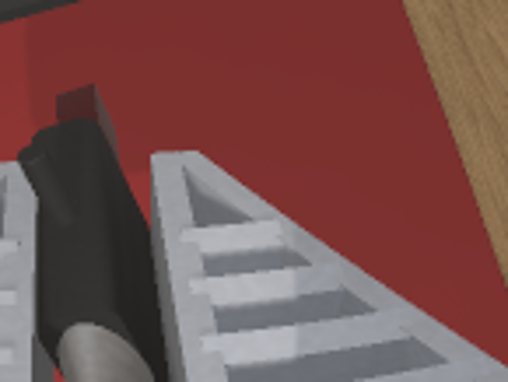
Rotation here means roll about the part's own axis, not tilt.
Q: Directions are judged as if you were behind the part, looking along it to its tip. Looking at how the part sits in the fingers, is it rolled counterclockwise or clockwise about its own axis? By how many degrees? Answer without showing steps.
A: Counterclockwise, 18°
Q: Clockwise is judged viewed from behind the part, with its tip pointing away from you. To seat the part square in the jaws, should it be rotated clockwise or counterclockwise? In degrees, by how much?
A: Clockwise, 18°
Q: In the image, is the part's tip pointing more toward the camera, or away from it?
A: Away
